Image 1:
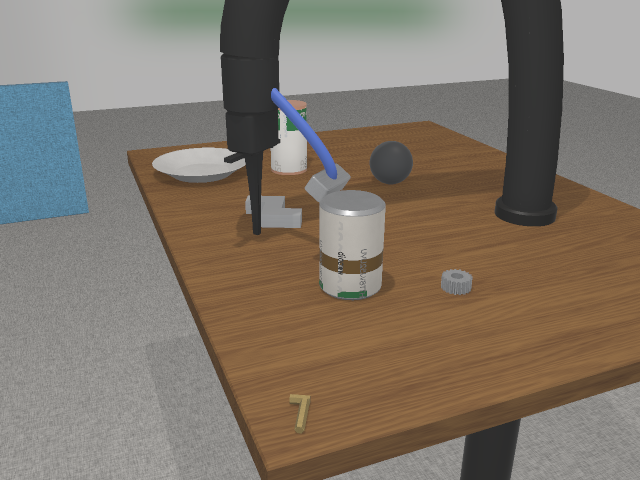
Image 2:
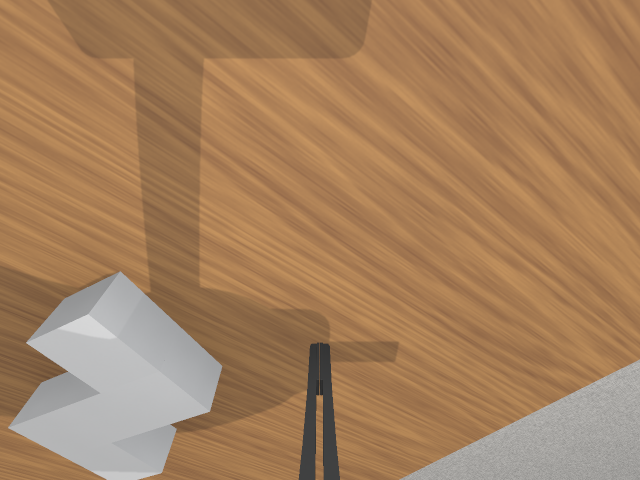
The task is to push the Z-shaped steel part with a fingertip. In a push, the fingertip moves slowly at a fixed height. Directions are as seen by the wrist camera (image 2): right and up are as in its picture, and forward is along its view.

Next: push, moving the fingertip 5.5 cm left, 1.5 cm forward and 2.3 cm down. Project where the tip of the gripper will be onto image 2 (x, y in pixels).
(185, 394)

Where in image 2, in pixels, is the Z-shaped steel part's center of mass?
(118, 395)

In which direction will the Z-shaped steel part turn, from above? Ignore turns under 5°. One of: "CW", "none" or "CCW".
CW
